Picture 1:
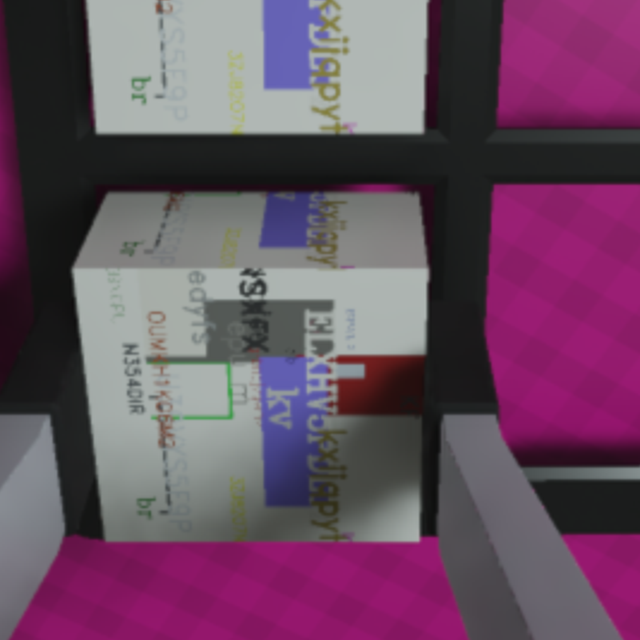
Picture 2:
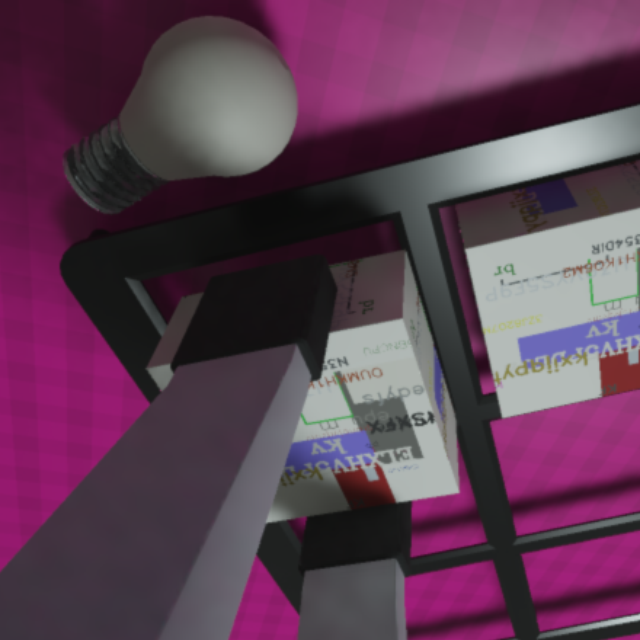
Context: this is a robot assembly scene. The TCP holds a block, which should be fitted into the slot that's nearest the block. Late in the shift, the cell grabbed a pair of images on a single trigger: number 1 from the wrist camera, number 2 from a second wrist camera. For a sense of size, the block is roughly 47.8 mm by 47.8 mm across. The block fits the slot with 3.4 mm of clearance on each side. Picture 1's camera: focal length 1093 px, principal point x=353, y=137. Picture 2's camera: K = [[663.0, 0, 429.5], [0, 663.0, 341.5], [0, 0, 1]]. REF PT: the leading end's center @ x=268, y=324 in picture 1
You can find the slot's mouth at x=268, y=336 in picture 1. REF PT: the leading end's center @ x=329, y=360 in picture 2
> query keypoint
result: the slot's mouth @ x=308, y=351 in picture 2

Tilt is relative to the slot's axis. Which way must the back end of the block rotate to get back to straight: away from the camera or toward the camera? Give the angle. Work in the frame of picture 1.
Toward the camera, 4°

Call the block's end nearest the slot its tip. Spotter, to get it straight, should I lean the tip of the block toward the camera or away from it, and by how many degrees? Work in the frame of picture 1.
Away from the camera, 4°

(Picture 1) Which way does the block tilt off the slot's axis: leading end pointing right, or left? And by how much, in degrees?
right, 1 degree

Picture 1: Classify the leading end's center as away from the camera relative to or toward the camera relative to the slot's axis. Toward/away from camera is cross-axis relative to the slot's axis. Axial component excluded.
toward

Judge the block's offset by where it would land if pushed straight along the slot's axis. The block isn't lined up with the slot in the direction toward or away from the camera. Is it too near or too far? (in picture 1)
Too near
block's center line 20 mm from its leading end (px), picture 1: x=258, y=400
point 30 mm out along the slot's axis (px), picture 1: x=258, y=443
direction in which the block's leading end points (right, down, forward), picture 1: [0.00, -0.40, 0.92]
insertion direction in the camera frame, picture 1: [-0.03, -0.33, 0.94]
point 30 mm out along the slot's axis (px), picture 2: x=299, y=449
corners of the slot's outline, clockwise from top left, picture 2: x=138, y=283, x=393, y=221, x=447, y=406, x=242, y=451
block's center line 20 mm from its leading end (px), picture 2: x=318, y=425
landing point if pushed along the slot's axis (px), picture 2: x=330, y=347
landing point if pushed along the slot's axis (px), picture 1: x=269, y=309

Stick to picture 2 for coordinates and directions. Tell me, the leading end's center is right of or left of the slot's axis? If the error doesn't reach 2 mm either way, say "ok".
right
